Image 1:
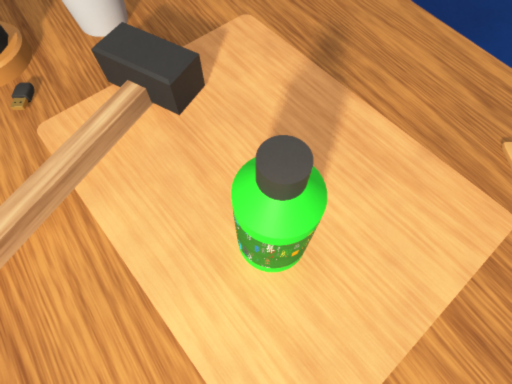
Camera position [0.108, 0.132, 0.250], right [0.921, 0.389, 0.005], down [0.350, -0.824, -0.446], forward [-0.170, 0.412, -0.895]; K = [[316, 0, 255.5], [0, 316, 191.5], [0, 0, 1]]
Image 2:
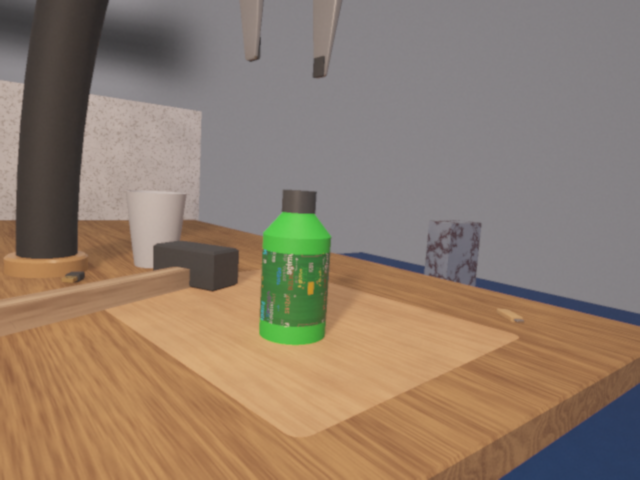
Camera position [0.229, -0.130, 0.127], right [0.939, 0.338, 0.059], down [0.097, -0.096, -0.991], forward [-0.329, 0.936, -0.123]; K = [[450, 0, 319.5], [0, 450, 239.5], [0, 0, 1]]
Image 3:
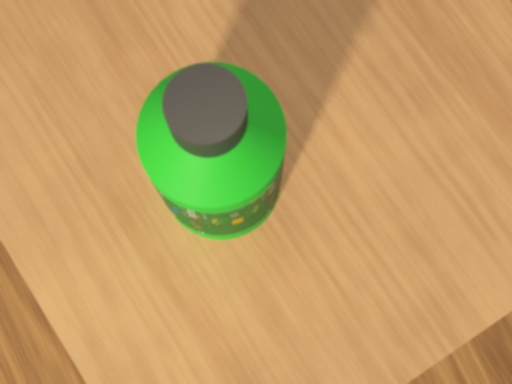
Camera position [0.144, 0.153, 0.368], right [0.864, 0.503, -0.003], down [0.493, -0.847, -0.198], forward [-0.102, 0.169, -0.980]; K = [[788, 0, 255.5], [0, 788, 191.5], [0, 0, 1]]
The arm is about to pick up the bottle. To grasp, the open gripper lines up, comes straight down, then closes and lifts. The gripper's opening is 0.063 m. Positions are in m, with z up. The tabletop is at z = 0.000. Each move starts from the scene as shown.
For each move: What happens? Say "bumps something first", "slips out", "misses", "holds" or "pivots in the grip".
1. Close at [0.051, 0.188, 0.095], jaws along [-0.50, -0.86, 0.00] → bumps something first
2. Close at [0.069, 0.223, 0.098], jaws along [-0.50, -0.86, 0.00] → slips out
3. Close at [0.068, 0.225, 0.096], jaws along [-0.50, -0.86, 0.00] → slips out
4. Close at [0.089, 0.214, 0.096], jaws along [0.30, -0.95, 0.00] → holds
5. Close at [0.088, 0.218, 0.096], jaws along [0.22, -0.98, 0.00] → holds
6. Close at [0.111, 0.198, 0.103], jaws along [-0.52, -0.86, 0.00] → misses
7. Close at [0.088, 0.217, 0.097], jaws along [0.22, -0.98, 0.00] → holds
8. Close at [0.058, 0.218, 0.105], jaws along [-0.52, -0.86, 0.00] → misses
